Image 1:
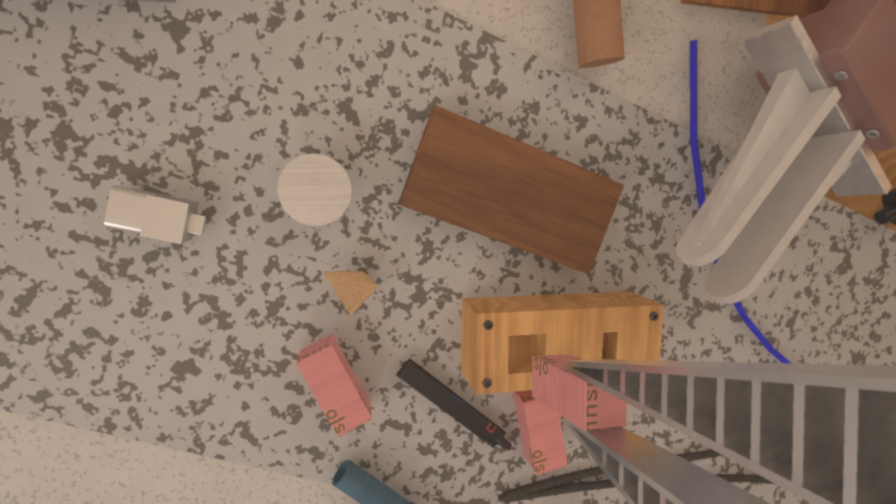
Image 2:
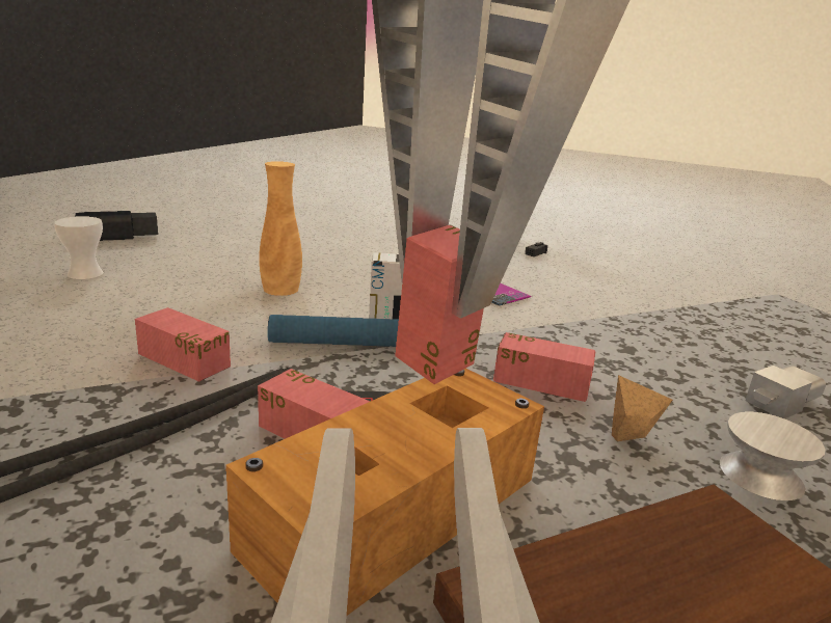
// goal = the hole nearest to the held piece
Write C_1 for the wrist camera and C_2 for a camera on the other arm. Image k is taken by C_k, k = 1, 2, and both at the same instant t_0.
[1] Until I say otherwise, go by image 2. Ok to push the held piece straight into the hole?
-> Not yet. Swing the held piece's tail end 2 degrees to the left and 9 degrees further from the camera, pivoting on its leading end. Move the held piece 6.4 mm to the right and 1.1 mm further from the camera. Then push it straight in.
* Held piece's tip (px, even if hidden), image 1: (550, 374)
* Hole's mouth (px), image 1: (527, 353)
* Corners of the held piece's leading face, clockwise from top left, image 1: (533, 357), (566, 355), (566, 392), (532, 394)
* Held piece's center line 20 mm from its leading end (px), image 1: (573, 387)
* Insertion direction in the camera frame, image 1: [-0.20, -0.14, 0.97]
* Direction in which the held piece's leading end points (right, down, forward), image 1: [-0.29, -0.02, 0.96]
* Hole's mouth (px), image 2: (449, 405)
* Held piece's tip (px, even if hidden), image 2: (434, 361)
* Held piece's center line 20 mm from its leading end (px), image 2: (441, 309)
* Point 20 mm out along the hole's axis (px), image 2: (455, 352)
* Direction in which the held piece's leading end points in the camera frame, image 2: [-0.09, 0.86, 0.51]
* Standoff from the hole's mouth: 16.4 mm
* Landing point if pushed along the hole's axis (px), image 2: (430, 405)
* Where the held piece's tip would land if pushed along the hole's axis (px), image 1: (536, 361)
